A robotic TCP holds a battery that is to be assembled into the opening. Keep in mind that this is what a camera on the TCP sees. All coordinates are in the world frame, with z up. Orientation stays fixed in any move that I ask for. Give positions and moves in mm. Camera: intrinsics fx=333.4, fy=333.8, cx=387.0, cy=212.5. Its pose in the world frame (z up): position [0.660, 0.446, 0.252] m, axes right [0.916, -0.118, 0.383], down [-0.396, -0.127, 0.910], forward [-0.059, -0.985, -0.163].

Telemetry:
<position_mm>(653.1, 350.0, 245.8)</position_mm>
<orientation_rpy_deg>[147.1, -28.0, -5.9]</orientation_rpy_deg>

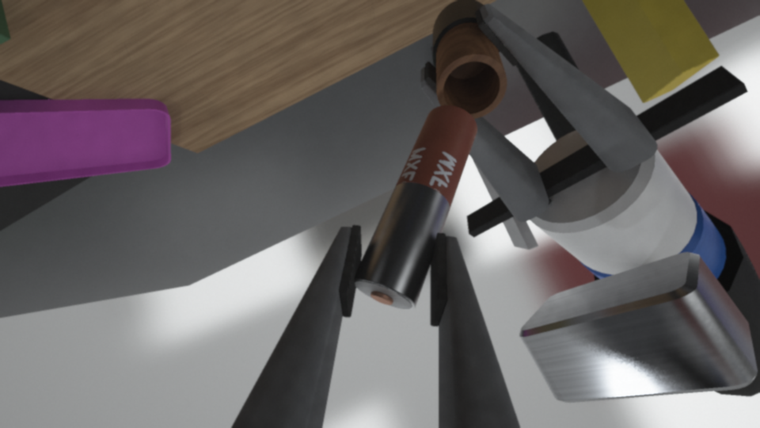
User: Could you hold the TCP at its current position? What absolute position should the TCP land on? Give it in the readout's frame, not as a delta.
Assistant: (653.1, 350.0, 245.8)

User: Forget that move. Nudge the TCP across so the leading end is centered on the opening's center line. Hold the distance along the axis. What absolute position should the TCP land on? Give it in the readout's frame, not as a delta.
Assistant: (661.1, 357.7, 243.4)
